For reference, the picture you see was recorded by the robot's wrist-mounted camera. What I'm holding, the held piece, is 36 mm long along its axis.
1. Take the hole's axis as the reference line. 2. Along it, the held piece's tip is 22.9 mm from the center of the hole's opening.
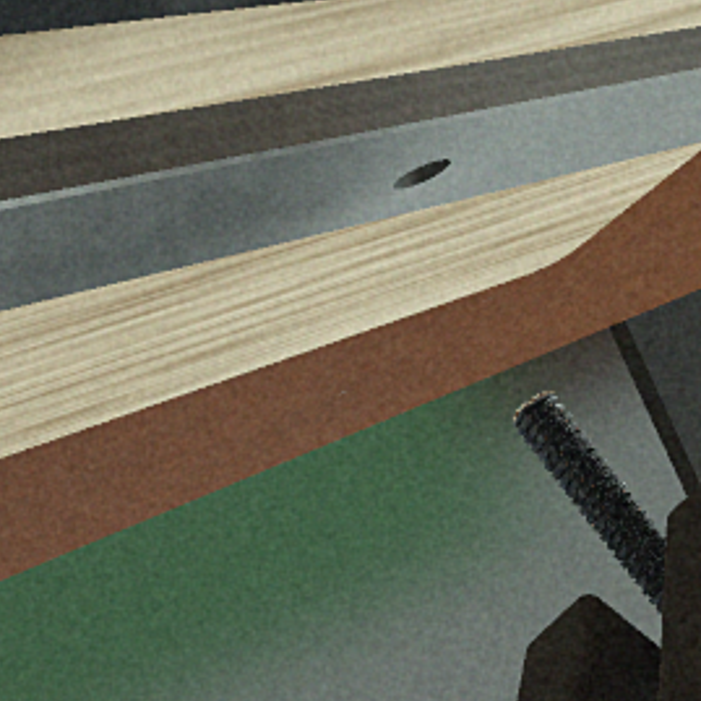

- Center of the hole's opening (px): x=422, y=174
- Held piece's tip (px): x=532, y=408
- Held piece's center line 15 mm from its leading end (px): x=630, y=534
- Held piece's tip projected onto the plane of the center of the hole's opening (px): x=421, y=174
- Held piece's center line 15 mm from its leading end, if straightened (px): x=602, y=557
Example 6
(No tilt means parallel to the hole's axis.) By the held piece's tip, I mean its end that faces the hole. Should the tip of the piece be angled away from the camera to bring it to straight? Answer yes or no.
no
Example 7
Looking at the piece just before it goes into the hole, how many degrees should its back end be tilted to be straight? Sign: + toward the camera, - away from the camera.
-15°
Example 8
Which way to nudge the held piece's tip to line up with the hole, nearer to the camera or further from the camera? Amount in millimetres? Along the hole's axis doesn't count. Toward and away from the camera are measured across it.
Further, 0.1 mm
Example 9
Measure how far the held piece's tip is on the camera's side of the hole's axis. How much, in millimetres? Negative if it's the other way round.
0.1
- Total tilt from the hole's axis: 19 degrees
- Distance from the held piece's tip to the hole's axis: 0.1 mm
